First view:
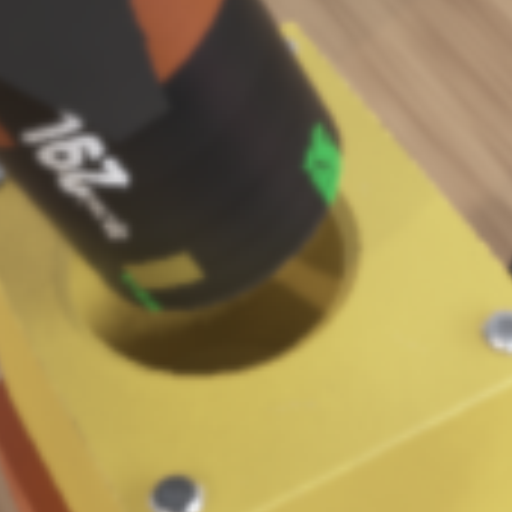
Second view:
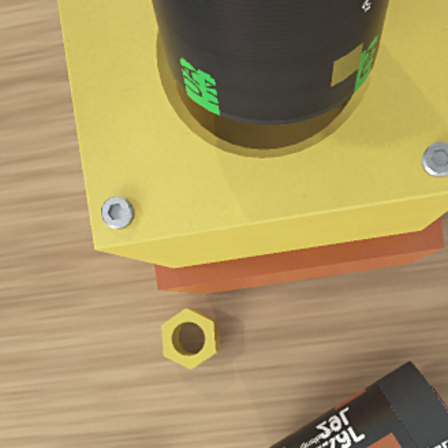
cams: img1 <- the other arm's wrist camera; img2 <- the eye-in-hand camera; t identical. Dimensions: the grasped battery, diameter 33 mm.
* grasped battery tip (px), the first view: (212, 191)
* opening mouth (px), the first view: (205, 250)
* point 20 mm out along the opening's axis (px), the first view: (189, 131)
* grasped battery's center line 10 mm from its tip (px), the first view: (174, 139)
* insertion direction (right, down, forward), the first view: [0.00, 0.57, 0.82]
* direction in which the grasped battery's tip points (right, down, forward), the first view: [0.36, 0.48, 0.80]
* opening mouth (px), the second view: (265, 45)
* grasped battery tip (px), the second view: (270, 36)
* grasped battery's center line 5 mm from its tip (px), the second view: (270, 9)
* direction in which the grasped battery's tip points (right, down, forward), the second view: [0.02, 0.31, 0.95]
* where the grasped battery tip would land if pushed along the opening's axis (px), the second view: (275, 58)
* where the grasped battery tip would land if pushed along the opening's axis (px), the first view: (218, 234)
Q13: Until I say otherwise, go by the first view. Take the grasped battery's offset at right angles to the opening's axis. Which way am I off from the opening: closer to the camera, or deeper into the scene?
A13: Deeper into the scene.
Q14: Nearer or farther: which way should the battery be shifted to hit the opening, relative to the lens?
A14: Nearer
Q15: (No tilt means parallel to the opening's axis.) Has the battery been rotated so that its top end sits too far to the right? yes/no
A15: no
